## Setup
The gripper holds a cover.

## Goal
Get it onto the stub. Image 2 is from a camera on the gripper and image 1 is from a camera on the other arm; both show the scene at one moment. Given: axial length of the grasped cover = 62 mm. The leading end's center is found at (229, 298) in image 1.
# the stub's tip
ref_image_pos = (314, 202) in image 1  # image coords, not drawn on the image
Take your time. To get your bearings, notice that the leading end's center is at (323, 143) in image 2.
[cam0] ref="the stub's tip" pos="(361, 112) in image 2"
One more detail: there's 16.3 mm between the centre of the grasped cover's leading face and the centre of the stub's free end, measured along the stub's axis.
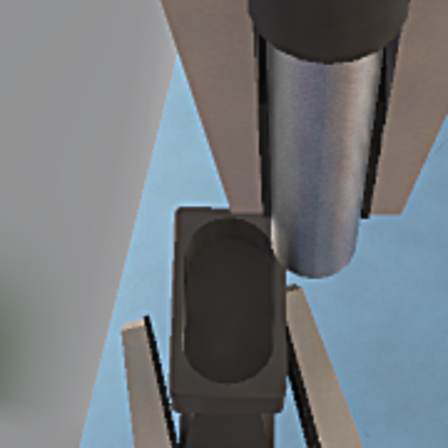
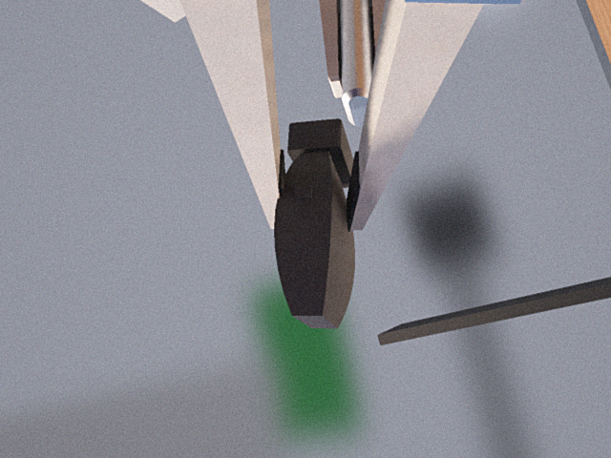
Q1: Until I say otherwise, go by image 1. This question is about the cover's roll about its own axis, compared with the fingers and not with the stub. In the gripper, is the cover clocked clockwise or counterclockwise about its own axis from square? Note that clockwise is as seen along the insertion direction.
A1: Counterclockwise
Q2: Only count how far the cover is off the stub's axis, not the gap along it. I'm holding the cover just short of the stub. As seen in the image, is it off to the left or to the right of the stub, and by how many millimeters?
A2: To the left, 13 mm
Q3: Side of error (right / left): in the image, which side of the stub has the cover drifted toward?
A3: Left
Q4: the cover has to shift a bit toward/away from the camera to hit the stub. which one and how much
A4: away, 8 mm
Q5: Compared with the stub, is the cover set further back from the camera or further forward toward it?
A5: Further forward
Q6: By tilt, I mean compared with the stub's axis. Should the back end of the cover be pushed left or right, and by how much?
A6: Right, 3°
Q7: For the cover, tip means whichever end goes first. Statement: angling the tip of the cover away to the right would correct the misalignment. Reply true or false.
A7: false
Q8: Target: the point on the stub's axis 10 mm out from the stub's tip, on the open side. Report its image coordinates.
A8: (313, 230)
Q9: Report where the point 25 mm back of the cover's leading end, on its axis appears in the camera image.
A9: (228, 348)
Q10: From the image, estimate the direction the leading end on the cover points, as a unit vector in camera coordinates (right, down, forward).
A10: [0.06, -0.38, -0.92]
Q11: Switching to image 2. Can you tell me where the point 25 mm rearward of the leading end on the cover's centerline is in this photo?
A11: (321, 210)
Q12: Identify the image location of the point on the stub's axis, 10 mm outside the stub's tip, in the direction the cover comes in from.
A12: (362, 136)
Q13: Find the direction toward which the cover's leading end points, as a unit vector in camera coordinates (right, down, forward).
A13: [0.05, -0.95, 0.32]
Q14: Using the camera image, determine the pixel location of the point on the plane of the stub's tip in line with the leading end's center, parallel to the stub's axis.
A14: (323, 104)
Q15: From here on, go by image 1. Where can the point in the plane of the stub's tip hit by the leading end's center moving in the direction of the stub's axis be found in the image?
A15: (223, 258)
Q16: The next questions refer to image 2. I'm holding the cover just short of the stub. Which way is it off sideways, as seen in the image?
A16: Left.
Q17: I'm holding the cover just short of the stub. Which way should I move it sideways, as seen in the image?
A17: Right.
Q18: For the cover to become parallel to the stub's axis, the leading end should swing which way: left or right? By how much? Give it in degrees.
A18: 3° left
